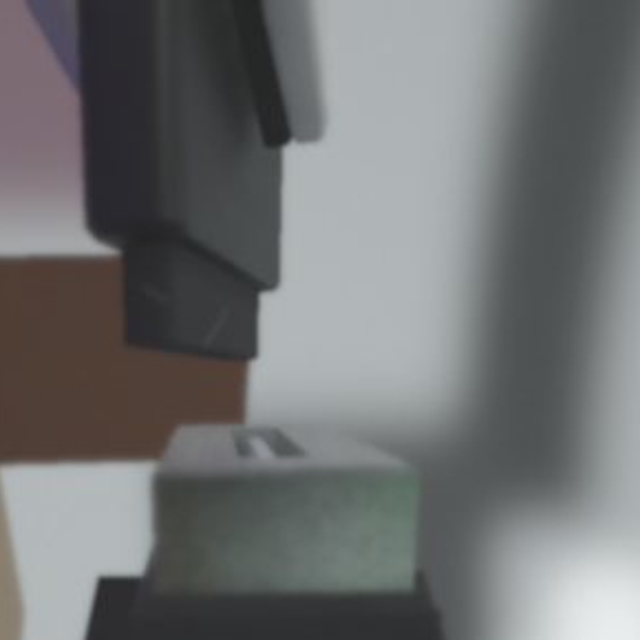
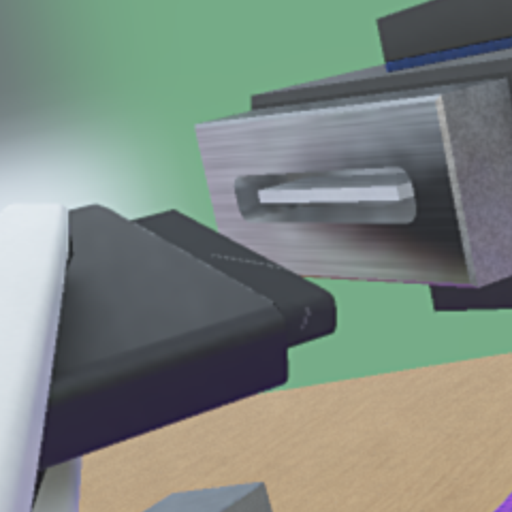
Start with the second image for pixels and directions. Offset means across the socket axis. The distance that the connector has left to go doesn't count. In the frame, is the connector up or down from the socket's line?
It's down from the line in the frame.
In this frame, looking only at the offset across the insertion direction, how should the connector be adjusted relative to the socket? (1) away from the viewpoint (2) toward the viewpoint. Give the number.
2
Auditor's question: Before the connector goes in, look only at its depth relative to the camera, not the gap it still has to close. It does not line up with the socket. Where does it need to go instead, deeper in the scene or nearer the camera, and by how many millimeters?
Nearer the camera, 3.7 mm
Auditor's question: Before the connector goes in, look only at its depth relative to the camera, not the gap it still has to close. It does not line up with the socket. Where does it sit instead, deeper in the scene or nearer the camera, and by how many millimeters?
Deeper in the scene, 3.7 mm
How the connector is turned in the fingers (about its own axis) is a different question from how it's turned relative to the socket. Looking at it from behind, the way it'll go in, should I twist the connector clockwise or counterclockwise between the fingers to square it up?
clockwise
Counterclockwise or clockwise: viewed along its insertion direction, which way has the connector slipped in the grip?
It has slipped counterclockwise in the grip.
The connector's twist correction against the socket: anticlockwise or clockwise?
The twist correction is anticlockwise.
